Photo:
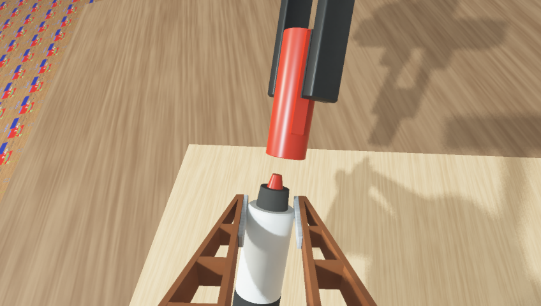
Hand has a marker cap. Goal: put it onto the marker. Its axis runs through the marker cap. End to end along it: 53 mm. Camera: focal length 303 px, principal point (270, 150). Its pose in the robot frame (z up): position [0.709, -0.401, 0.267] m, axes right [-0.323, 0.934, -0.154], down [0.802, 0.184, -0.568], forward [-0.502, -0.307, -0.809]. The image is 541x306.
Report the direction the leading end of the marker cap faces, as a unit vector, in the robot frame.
[0.78, 0.01, -0.63]

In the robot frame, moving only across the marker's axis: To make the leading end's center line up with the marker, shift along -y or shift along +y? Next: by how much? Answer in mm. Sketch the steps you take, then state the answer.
Move right ≈ -2.3 mm, along [-0.17, 0.96, -0.21]
Move to the far side ≈ 3.5 mm, along [-0.60, -0.27, -0.75]
y: -2.3 × 0.96 + 3.5 × -0.27 = -3.2 mm
Answer: 3.2 mm -y

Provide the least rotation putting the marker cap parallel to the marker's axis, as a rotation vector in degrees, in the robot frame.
[0, 0, 0]

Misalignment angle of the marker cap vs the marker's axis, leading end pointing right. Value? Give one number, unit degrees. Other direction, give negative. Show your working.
Leading end at (285, 156)
50 mm back along its center line: (303, 41)
If it were straight, that would be at (304, 41)
The difference has a component of 1.0 px left
At about 2.35 px/mm, that's 1.0 / 2.35 = 0.4 mm
Its tail end leans asin(0.4 / 50) = 0° that way
Answer: 0

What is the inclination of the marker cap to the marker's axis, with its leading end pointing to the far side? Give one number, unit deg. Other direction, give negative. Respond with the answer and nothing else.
0

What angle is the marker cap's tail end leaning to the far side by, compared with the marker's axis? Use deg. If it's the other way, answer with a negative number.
0

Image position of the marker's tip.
(277, 174)

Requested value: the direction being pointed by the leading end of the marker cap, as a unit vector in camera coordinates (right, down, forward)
[-0.15, 0.98, 0.11]

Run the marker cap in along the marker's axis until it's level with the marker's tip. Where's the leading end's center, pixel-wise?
(282, 176)
